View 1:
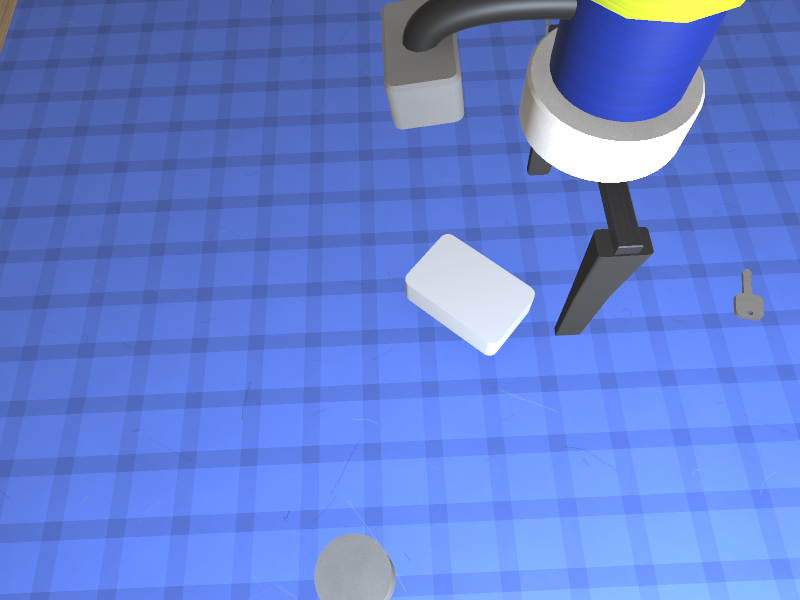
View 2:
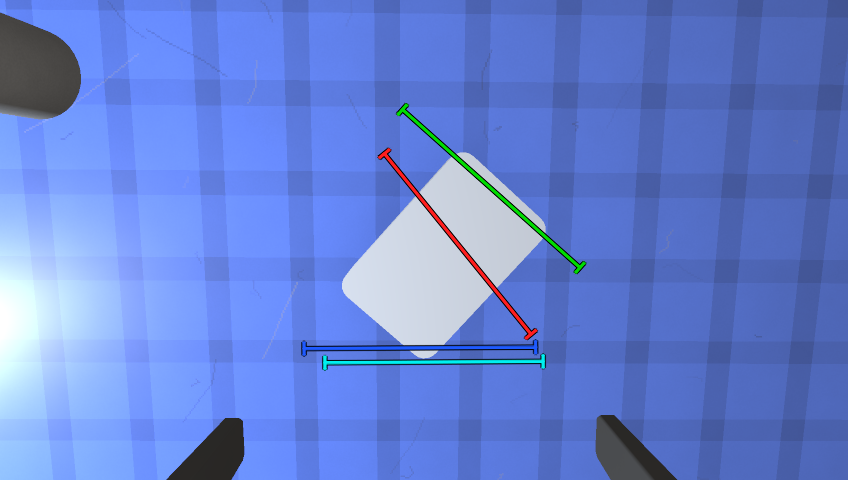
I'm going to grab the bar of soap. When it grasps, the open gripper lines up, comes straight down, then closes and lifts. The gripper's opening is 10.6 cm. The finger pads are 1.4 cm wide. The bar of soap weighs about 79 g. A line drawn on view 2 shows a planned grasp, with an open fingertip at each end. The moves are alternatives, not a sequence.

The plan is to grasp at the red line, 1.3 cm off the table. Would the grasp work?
Yes.

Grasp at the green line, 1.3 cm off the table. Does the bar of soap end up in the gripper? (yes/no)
yes
